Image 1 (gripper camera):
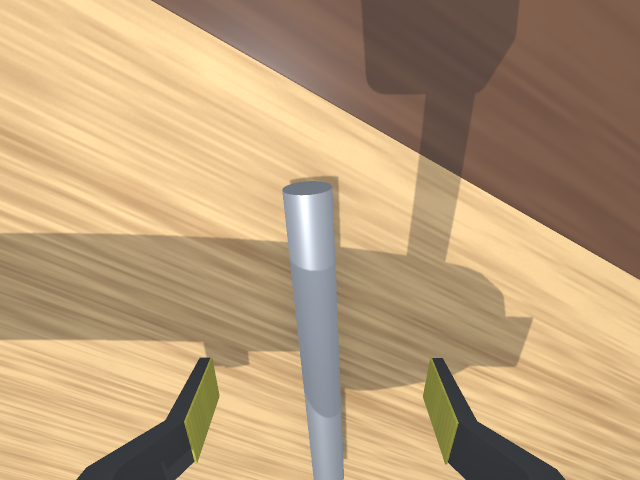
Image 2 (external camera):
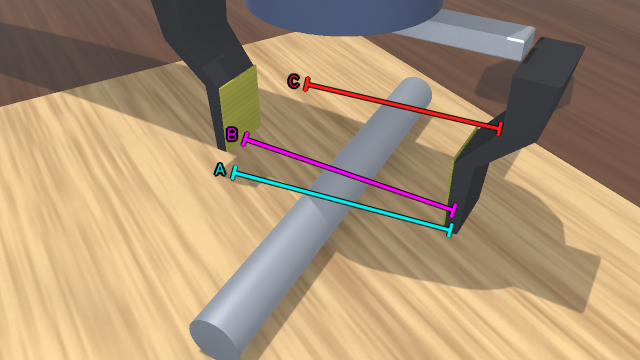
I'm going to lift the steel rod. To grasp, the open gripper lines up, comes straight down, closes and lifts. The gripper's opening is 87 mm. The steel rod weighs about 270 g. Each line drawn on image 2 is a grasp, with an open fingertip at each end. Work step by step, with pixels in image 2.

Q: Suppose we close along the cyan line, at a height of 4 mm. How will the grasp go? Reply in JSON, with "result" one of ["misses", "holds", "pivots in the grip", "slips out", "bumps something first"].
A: Open fingertips: [234, 172] and [450, 230]
Way in: clear.
The fingers overlap it by 12 mm from their tips.
Width at the pads: 17 mm
Once gripped, the pads press on it head-on.
Weight: about 270 g
Center of mass: [339, 186], 3 mm horizontally from the middle of where it's gripped
The pads can hold that.
Answer: {"result": "holds"}
